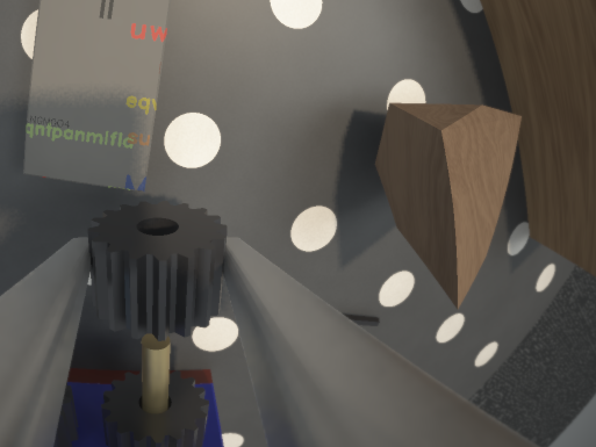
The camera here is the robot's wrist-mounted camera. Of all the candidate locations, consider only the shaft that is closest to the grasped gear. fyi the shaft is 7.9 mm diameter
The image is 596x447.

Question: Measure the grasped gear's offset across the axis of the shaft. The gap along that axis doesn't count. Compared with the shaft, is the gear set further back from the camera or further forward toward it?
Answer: Further back
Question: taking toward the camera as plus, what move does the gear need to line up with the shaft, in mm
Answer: +0.8 mm
